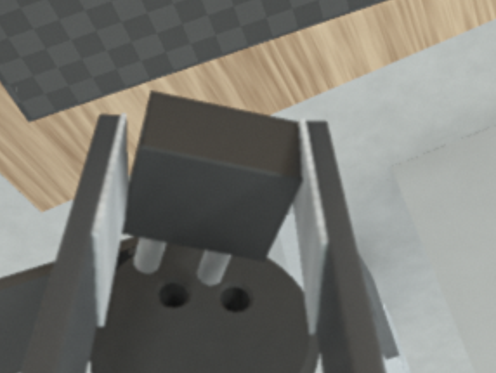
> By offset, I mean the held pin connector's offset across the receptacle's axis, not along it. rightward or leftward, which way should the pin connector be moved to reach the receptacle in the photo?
rightward
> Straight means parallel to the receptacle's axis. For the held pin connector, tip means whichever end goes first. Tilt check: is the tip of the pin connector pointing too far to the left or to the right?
left
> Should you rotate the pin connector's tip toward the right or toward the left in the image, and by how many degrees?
Toward the right, 9°
